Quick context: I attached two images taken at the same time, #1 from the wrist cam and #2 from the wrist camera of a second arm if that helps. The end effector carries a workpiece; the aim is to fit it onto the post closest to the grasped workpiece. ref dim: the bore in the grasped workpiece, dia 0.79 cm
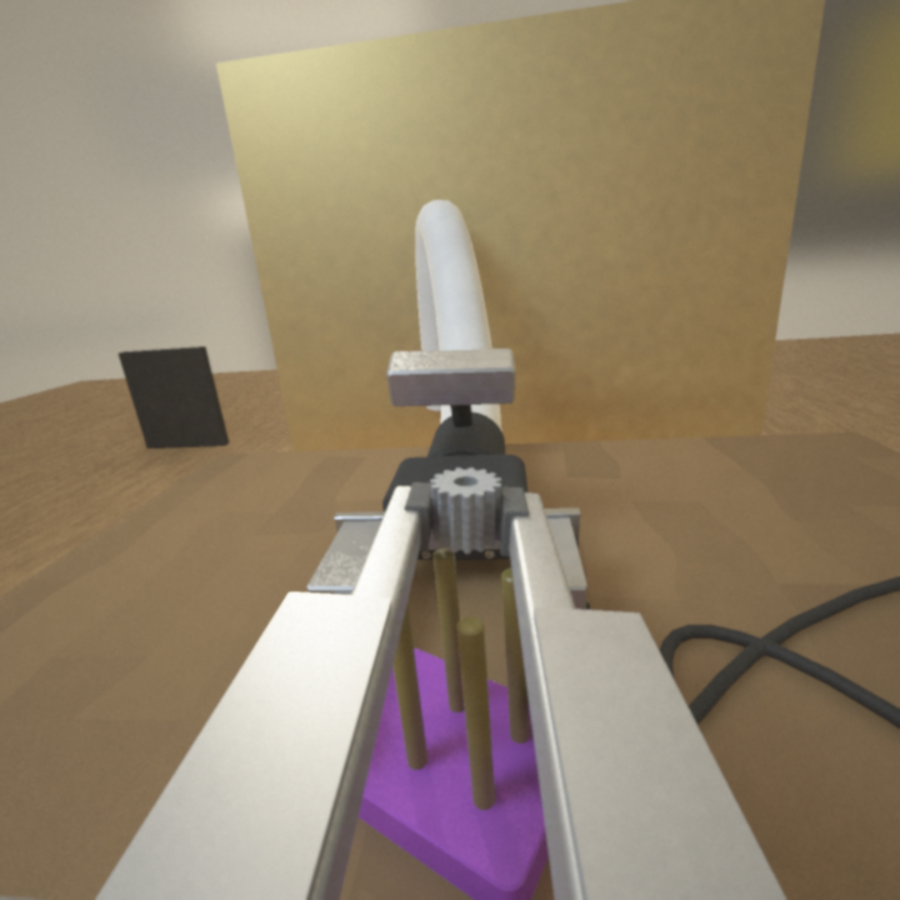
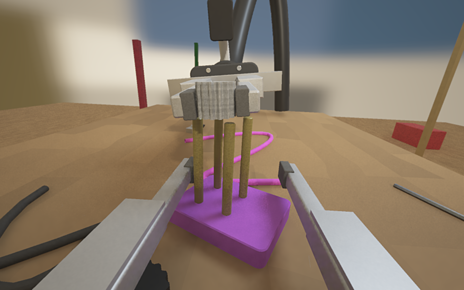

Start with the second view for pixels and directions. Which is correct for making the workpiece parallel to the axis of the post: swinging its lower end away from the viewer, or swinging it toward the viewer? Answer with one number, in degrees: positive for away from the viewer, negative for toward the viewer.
0.0

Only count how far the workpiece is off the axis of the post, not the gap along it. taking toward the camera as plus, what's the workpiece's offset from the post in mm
+3.0 mm

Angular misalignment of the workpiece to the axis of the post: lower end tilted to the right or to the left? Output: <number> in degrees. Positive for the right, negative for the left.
3.1
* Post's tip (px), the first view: [443, 553]
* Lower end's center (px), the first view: [466, 534]
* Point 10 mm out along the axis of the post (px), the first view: [441, 525]
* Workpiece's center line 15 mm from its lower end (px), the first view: [465, 492]
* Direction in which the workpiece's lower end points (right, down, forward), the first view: [0.02, 0.94, 0.34]
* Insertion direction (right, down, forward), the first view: [0.08, 0.94, 0.34]
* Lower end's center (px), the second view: [216, 116]
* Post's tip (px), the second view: [229, 123]
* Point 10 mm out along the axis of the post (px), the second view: [230, 106]
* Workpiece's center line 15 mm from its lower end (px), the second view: [215, 89]
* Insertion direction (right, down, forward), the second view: [-0.04, 0.95, 0.32]
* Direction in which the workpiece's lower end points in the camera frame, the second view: [0.01, 0.95, 0.33]
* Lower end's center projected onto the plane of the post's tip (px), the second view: [216, 123]
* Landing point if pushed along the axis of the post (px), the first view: [467, 546]

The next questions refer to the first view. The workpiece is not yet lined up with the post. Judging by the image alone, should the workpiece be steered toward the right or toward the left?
Toward the left

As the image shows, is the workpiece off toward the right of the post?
Yes
